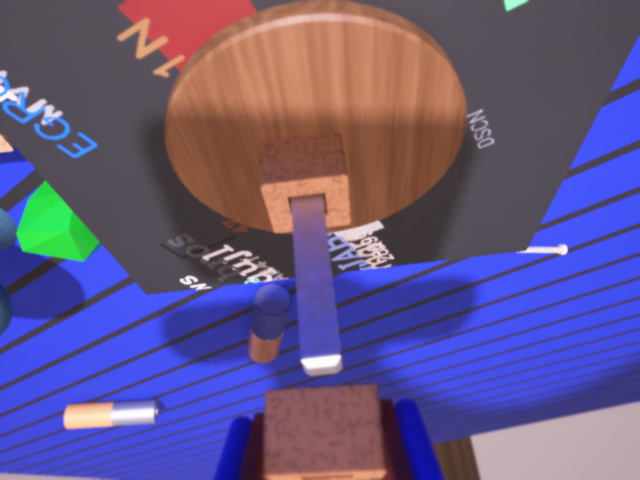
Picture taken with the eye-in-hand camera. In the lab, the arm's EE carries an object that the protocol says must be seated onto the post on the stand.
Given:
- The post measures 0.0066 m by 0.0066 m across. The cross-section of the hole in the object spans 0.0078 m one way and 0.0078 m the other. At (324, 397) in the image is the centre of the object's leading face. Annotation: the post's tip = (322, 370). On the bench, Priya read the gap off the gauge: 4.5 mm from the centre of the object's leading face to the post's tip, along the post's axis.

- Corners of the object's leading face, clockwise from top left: (263, 388), (378, 382), (375, 404), (280, 410)
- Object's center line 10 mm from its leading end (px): (327, 464)
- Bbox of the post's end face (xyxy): [308, 364, 336, 375]
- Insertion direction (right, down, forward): [-0.08, -0.84, 0.54]
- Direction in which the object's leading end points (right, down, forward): [-0.04, -0.87, 0.50]
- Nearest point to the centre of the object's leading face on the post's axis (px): (325, 397)
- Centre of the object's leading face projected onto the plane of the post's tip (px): (322, 370)
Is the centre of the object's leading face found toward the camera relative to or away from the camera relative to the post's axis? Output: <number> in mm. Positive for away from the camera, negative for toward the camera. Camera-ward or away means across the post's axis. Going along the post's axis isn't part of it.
0.0
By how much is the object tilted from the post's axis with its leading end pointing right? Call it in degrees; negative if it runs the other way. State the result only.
3
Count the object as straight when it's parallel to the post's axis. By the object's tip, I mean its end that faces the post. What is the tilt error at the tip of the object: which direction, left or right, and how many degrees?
Right, 3°
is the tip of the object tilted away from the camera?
no
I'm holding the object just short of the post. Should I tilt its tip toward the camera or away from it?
Away from the camera.
